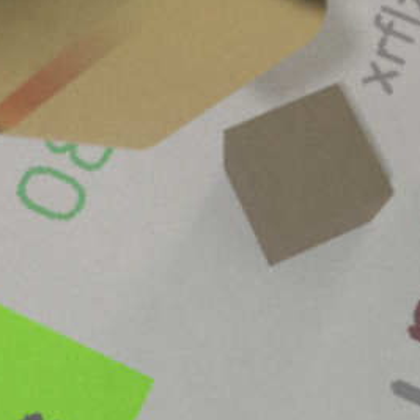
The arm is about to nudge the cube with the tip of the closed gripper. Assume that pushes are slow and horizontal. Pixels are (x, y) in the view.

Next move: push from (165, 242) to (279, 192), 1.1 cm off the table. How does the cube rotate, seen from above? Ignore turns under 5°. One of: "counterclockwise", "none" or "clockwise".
none
